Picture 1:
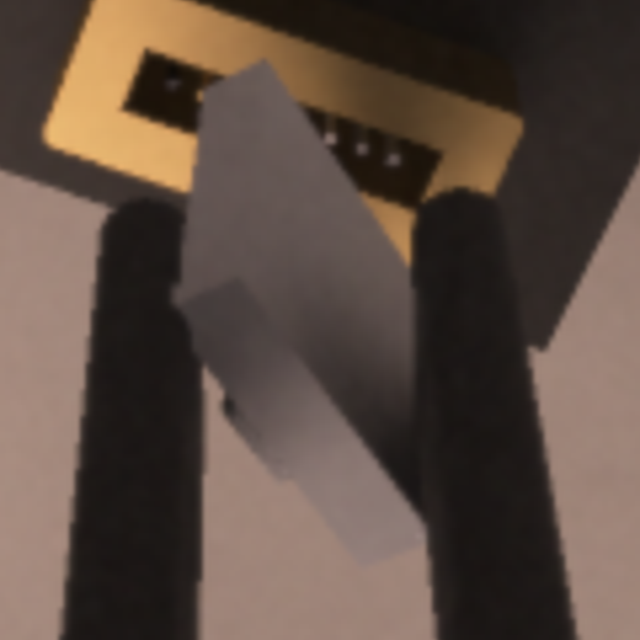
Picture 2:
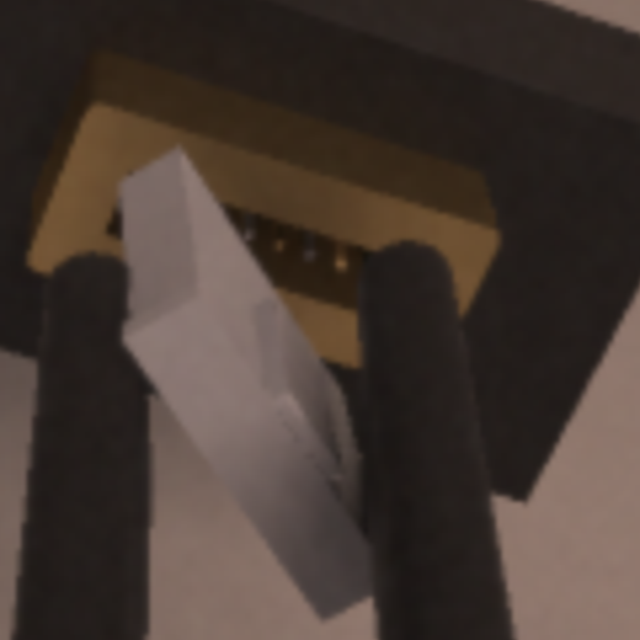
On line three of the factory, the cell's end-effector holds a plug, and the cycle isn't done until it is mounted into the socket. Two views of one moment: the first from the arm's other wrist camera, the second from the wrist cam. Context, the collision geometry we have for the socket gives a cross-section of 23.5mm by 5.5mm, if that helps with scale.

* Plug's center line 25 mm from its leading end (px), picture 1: (304, 414)
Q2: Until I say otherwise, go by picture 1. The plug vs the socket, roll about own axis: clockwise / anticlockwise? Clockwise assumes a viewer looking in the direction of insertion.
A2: Clockwise
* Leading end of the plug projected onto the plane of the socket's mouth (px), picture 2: (229, 239)
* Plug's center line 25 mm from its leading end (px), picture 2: (261, 454)
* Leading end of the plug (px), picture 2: (232, 287)
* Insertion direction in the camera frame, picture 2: [-0.05, -0.43, 0.90]
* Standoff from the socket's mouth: 7.0 mm
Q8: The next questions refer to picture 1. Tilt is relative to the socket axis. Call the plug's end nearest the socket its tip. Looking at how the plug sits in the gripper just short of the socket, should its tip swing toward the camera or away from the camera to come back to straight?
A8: Its tip should swing 6° away from the camera.
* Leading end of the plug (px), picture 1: (318, 190)
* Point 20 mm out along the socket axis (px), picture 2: (279, 398)
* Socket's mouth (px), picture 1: (283, 131)
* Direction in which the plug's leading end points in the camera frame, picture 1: [0.04, -0.50, 0.87]
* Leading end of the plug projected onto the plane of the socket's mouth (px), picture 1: (319, 144)
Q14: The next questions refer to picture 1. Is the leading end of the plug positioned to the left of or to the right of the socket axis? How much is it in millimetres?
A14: Right, 2.7 mm
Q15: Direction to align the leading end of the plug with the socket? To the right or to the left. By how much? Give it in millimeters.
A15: Left, 2.7 mm
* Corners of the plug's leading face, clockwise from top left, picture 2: (118, 180), (179, 145), (341, 390), (283, 422)
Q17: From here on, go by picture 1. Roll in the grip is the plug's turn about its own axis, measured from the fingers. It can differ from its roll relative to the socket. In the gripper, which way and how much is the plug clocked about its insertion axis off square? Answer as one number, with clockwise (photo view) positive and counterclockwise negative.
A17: -29°
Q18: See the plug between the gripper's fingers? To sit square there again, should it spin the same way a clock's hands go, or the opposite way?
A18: It should spin the same way as a clock's hands, by 29°.
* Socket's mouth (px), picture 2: (264, 250)
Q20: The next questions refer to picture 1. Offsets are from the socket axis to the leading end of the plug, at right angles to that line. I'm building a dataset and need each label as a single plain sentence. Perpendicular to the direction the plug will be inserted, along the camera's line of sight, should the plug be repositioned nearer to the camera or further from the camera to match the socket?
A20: It should be repositioned nearer to the camera.
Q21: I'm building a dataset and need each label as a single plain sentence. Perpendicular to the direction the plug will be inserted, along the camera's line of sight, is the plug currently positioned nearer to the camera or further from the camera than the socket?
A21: It is positioned further from the camera.
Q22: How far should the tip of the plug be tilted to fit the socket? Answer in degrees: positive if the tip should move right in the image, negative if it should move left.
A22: -2°
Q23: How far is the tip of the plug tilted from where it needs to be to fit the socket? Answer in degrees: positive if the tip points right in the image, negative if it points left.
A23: +2°
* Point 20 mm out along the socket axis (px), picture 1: (278, 269)
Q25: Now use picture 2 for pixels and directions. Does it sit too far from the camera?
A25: No.
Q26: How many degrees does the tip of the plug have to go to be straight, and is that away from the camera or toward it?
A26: 6°, toward the camera
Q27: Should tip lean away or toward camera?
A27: toward
